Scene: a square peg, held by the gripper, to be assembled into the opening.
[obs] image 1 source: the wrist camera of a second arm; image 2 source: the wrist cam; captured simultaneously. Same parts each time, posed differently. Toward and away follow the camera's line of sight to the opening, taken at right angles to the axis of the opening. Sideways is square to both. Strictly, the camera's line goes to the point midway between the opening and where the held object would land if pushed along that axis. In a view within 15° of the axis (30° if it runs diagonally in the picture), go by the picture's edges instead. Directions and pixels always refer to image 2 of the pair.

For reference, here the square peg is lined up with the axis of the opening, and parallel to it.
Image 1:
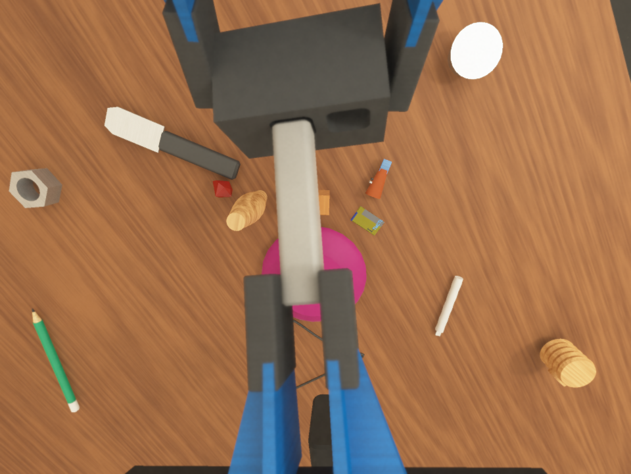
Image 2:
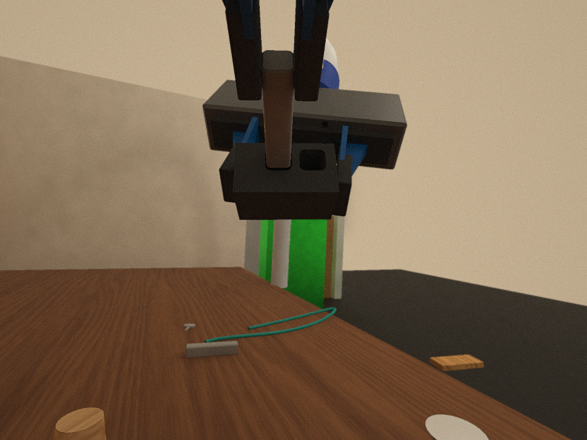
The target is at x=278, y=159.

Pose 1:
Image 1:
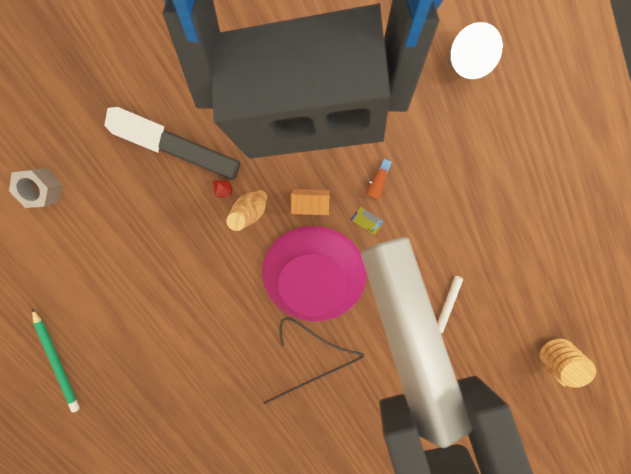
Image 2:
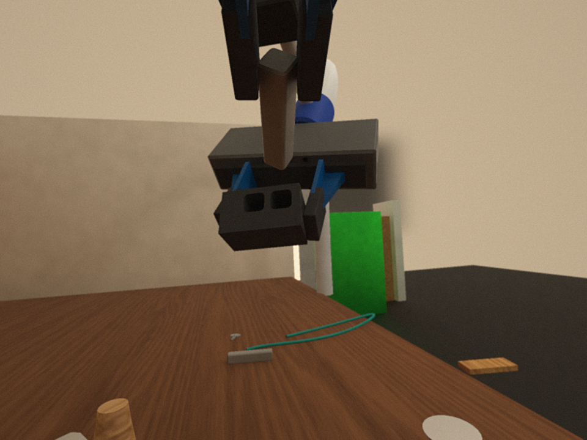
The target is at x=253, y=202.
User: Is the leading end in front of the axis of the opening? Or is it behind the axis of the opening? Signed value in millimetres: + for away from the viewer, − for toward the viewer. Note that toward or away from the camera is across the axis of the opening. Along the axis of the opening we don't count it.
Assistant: -10.1
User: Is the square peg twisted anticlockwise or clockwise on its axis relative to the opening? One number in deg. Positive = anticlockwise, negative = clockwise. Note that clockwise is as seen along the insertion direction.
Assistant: -29

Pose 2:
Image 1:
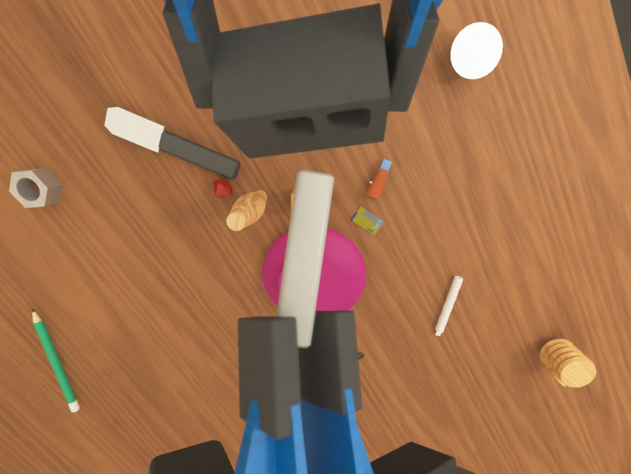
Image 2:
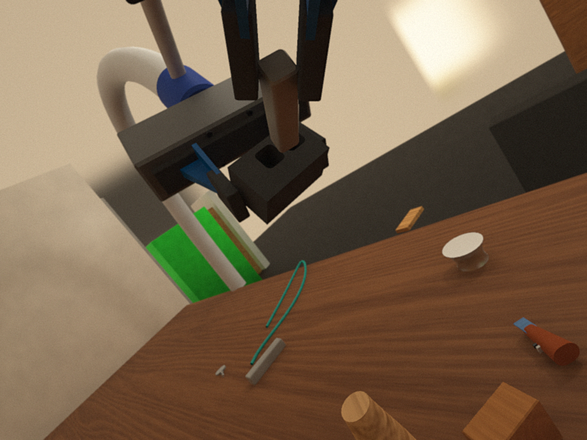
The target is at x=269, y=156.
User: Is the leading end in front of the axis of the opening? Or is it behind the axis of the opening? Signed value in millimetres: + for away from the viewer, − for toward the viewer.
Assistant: -0.2
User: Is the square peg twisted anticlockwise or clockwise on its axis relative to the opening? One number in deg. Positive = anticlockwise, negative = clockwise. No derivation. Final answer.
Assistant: -14
